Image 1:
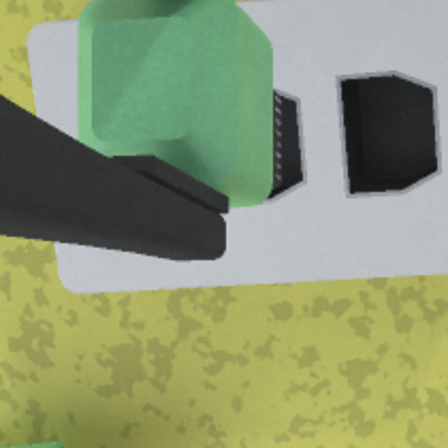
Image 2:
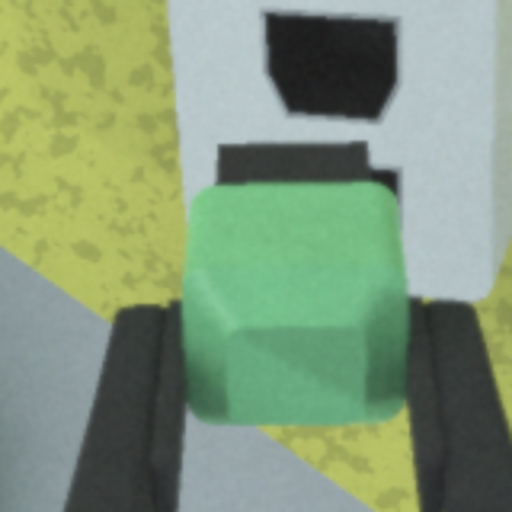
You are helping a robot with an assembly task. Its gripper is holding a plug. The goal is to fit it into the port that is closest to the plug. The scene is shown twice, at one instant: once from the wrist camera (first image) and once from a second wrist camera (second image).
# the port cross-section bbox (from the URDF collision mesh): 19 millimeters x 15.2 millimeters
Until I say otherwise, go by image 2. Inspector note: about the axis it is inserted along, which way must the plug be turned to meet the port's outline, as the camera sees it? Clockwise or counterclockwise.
counterclockwise
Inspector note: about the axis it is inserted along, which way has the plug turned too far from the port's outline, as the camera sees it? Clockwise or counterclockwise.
clockwise
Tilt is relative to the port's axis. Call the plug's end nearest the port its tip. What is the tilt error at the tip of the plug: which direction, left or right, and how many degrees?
Left, 17°
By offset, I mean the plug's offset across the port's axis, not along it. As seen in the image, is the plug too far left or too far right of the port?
Too far right
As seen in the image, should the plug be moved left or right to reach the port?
Left
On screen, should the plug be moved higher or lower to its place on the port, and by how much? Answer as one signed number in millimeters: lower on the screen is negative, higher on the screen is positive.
+4.1 mm
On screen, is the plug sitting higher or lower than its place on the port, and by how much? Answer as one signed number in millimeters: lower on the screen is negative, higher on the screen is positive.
-4.1 mm
